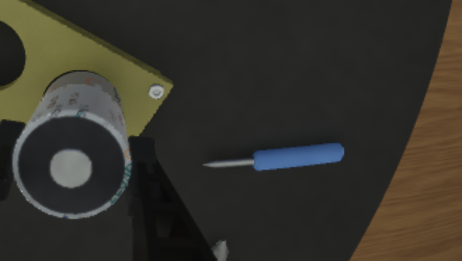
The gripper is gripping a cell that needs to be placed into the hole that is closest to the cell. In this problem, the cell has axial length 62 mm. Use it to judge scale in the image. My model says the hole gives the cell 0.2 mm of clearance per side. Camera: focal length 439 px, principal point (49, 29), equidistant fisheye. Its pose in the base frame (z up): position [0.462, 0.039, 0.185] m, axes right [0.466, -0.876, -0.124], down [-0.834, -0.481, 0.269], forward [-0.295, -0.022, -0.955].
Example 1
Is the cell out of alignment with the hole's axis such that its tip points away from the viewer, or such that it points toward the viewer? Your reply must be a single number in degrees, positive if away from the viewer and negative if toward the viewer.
11
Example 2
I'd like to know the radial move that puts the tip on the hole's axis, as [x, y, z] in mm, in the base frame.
[-1.7, 0.1, 0.0]
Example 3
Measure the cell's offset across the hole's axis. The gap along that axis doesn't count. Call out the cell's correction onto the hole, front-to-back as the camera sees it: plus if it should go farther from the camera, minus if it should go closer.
+2 mm
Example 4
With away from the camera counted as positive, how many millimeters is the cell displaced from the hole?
-2 mm
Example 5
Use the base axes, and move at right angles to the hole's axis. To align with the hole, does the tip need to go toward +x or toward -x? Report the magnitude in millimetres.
-x, 2 mm
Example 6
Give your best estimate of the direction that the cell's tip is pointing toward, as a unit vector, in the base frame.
[-0.17, -0.09, -0.98]
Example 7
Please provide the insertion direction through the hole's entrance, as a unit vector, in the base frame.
[0.00, 0.00, -1.00]
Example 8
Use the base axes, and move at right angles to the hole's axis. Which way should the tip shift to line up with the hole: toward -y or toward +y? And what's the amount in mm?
0 mm
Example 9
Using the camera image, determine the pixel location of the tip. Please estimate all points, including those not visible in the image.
(81, 110)
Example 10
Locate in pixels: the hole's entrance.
(80, 106)
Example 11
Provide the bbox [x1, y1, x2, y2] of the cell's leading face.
[42, 71, 122, 148]
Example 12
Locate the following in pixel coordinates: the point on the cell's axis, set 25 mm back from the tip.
(78, 128)
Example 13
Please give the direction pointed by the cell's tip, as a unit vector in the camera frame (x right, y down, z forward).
[0.12, -0.08, 0.99]
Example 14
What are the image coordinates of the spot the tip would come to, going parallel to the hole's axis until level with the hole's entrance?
(82, 103)
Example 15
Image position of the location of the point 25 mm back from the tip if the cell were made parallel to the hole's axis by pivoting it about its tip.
(77, 141)
